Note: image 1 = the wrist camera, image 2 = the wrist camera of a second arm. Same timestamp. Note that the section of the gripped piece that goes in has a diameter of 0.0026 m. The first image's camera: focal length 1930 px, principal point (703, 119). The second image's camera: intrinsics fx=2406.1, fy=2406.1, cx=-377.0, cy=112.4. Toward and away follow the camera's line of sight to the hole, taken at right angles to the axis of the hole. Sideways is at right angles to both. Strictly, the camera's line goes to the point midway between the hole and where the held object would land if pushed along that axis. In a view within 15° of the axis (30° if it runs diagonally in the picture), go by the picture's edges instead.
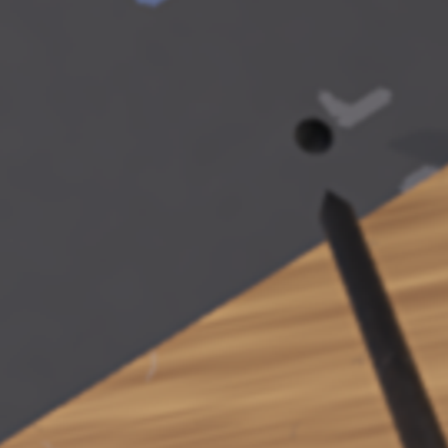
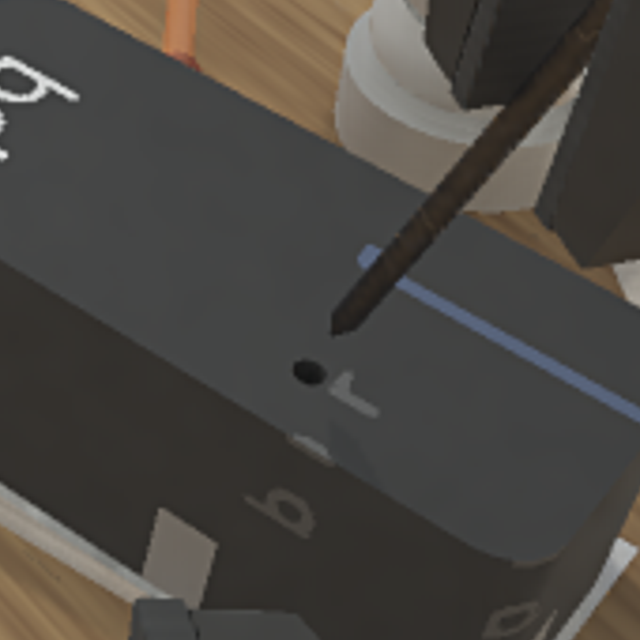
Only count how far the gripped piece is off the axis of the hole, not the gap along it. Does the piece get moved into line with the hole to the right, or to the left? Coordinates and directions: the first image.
left
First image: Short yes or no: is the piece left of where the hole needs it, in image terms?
No
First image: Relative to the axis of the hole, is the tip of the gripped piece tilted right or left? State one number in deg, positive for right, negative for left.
-19
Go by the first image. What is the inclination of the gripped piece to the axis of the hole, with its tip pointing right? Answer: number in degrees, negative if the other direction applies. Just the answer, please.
-19
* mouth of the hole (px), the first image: (314, 136)
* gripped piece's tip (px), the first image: (327, 192)
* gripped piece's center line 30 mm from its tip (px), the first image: (409, 404)
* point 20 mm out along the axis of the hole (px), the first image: (255, 250)
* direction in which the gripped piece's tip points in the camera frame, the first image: [-0.33, -0.40, 0.86]
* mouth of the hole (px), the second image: (309, 372)
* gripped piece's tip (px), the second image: (332, 334)
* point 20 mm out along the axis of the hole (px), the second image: (356, 220)
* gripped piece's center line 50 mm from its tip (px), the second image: (555, 74)
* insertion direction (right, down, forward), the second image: [-0.01, 0.73, 0.68]
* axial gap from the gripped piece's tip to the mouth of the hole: 8.4 mm
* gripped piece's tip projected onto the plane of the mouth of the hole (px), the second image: (313, 395)
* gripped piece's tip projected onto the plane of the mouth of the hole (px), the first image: (348, 147)
